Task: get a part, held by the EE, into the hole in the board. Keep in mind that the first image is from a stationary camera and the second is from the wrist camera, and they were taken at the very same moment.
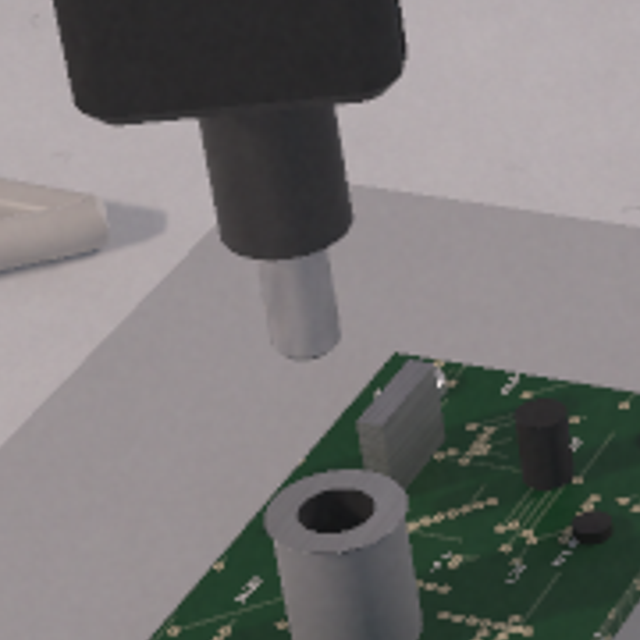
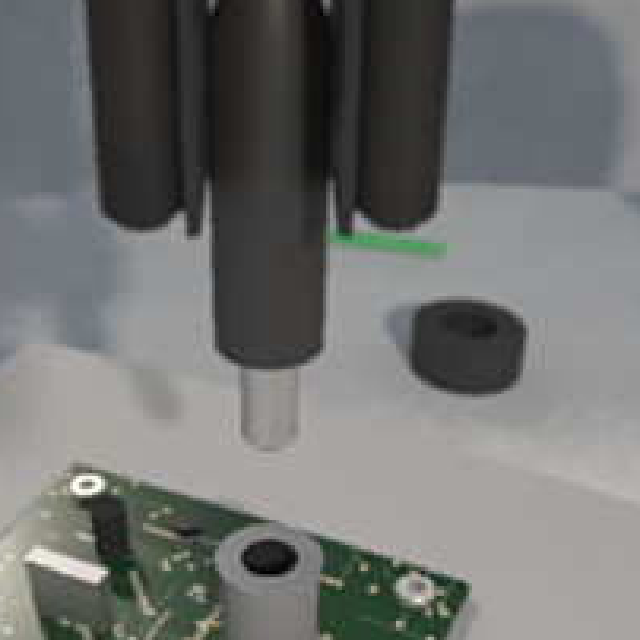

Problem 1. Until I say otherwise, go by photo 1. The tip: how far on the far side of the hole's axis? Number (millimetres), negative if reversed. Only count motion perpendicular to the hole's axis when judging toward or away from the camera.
0
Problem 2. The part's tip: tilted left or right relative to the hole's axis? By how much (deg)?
0°
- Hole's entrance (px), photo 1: [336, 511]
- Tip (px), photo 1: [307, 347]
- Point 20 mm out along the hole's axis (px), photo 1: [299, 298]
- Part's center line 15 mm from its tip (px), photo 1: [278, 179]
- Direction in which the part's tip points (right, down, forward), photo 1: [0.07, 0.81, 0.58]
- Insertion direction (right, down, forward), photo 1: [0.07, 0.81, 0.58]
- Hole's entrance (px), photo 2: [269, 558]
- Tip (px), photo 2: [269, 439]
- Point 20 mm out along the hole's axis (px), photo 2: [269, 400]
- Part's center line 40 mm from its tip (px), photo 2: [269, 35]
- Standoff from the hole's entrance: 16 mm
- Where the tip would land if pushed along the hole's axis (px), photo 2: [269, 558]
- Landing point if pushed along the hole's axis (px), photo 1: [336, 511]
